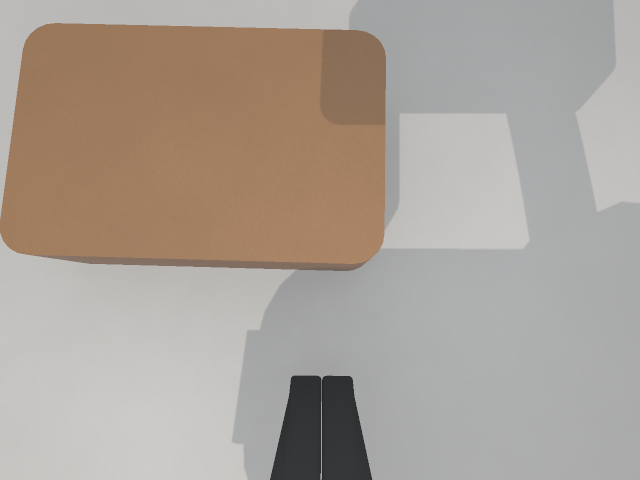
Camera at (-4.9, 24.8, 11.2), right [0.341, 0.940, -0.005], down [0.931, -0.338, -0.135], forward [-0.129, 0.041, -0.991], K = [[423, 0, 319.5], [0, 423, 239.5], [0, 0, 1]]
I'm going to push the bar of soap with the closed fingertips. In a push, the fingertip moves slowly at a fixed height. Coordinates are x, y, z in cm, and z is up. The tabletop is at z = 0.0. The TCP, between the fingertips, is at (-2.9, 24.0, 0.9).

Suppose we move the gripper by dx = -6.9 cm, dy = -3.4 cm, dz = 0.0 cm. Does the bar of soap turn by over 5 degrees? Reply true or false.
true

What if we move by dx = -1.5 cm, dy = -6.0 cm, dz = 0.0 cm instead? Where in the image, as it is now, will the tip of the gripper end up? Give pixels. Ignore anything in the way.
(57, 417)

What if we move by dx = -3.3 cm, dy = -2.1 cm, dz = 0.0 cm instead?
(195, 287)

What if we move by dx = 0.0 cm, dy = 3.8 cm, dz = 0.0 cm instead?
(471, 335)

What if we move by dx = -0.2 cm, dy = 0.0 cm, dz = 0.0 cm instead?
(318, 383)
